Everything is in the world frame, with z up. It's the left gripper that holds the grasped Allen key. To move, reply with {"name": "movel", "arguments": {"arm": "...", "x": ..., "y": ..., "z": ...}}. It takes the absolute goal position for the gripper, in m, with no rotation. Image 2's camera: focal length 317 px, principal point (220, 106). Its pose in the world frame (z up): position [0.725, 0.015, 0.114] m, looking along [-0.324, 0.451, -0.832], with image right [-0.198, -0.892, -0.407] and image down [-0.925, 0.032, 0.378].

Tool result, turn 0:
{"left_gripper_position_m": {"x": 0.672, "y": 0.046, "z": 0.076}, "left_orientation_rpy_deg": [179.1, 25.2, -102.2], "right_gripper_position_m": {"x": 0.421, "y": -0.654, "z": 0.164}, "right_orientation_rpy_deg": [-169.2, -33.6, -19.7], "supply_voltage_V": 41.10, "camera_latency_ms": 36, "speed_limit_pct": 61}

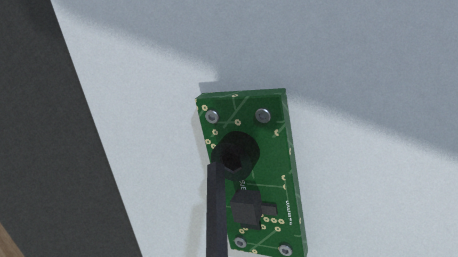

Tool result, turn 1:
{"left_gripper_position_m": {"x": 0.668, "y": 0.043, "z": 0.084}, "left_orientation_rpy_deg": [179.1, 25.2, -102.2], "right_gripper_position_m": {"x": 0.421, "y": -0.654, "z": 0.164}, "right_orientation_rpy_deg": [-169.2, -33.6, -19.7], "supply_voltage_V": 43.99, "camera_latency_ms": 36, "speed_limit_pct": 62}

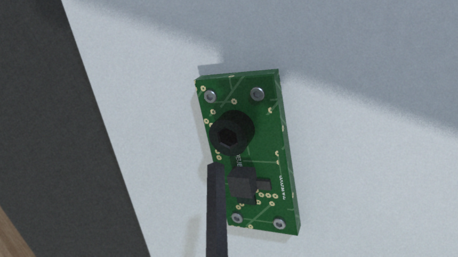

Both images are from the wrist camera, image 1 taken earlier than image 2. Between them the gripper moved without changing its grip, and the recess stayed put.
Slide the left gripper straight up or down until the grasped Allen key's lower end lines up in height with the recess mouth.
{"name": "movel", "arguments": {"arm": "left", "x": 0.668, "y": 0.043, "z": 0.073}}
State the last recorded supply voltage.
43.99 V
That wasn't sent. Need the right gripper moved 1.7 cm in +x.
{"name": "movel", "arguments": {"arm": "right", "x": 0.438, "y": -0.654, "z": 0.164}}
